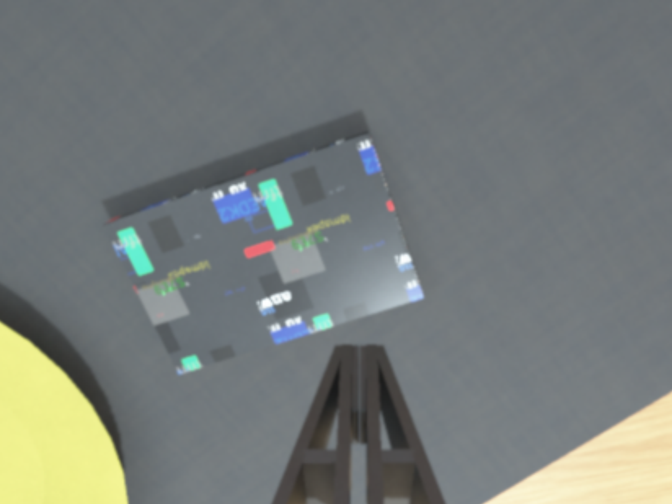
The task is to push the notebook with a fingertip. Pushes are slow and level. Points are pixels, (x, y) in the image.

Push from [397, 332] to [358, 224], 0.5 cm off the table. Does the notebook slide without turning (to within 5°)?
No.
